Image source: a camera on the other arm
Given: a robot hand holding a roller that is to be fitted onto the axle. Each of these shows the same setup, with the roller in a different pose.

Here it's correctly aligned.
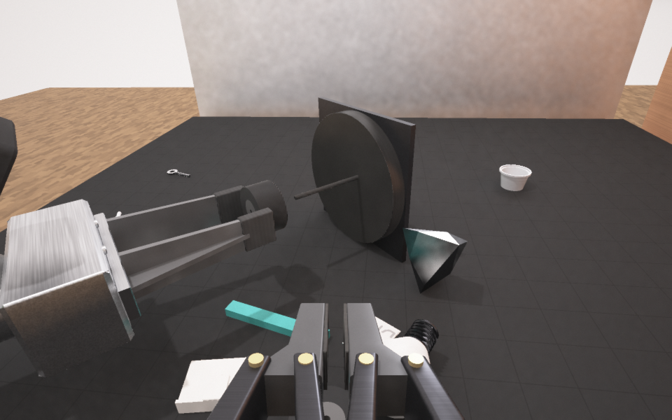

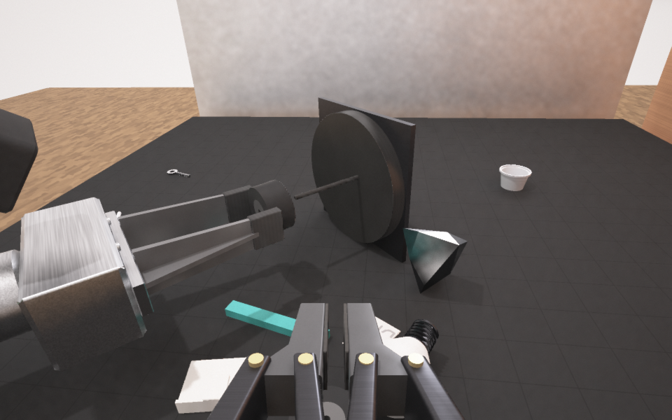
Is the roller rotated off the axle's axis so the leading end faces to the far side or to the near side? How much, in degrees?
1° to the near side
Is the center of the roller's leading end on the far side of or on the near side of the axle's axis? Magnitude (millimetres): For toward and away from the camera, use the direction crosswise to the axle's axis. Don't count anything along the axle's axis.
1 mm to the far side
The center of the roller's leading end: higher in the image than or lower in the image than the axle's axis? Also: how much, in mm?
1 mm lower
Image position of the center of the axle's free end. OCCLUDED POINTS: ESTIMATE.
(294, 197)
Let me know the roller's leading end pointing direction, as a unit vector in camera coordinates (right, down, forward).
[0.81, -0.34, 0.48]

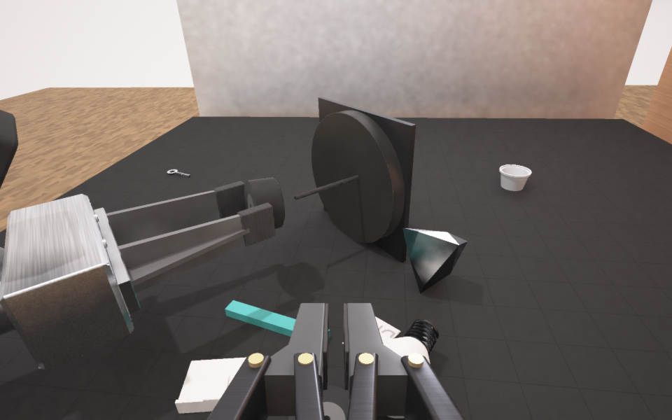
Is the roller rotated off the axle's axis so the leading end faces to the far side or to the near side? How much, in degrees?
6° to the near side
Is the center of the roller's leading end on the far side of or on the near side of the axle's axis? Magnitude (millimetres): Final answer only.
1 mm to the near side
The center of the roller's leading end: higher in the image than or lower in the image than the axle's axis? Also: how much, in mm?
1 mm higher
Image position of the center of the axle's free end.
(294, 197)
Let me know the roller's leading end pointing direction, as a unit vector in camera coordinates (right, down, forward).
[0.90, -0.15, 0.41]

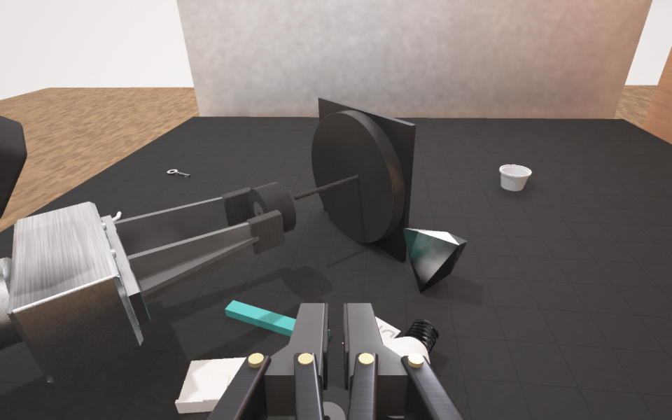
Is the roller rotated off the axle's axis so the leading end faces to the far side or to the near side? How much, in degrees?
0°
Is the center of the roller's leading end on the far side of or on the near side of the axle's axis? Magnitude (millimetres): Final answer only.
5 mm to the near side
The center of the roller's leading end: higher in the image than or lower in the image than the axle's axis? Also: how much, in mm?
3 mm lower
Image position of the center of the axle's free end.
(294, 197)
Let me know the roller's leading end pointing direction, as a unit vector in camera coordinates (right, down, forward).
[0.81, -0.30, 0.50]

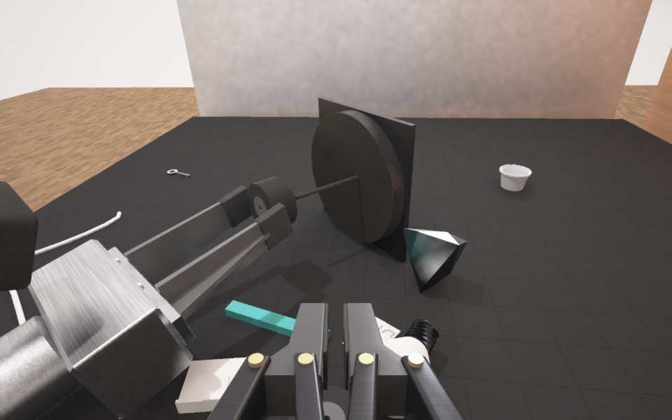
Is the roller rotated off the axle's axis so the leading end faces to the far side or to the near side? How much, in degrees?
5° to the far side
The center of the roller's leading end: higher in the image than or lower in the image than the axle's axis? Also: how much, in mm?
1 mm higher
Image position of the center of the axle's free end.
(294, 197)
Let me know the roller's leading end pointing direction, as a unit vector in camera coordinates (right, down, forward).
[0.75, -0.33, 0.57]

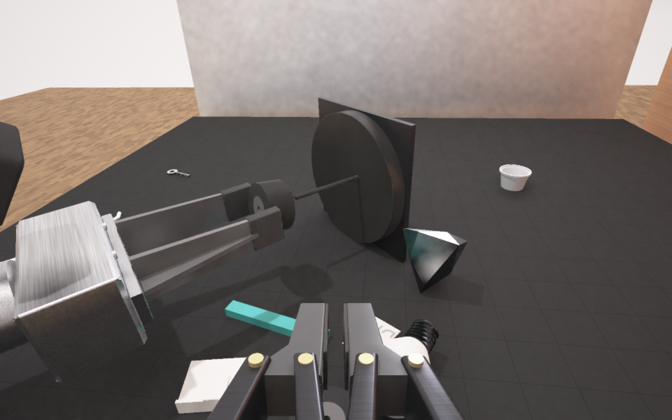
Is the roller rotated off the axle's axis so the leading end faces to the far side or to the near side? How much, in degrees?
4° to the far side
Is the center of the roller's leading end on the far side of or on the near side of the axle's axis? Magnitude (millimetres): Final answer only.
3 mm to the near side
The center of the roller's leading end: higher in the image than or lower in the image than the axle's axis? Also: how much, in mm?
2 mm lower
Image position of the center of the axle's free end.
(294, 197)
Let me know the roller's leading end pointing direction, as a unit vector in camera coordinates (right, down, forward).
[0.81, -0.18, 0.56]

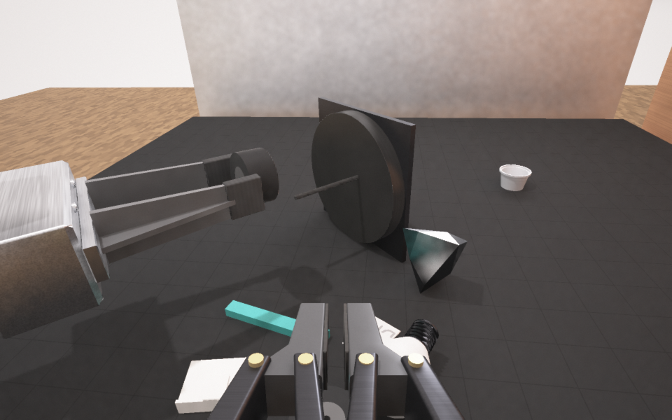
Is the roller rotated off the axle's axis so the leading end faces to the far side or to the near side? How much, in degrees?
1° to the far side
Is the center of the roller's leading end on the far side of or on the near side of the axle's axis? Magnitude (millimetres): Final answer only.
13 mm to the near side
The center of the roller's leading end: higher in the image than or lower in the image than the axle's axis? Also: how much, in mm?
22 mm higher
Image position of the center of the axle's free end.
(294, 197)
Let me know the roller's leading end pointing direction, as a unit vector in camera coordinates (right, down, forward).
[0.82, -0.26, 0.51]

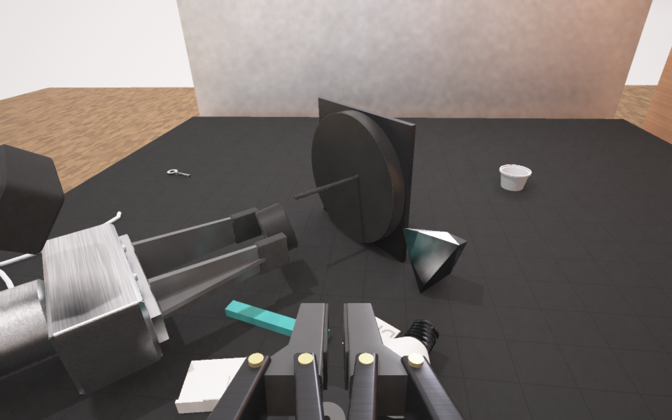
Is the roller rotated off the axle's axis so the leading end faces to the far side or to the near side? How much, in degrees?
16° to the near side
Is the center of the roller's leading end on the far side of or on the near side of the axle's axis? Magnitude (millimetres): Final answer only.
11 mm to the far side
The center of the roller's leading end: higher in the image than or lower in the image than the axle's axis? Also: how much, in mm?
17 mm lower
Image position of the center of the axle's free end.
(294, 197)
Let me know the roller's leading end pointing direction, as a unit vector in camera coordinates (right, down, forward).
[0.88, -0.40, 0.24]
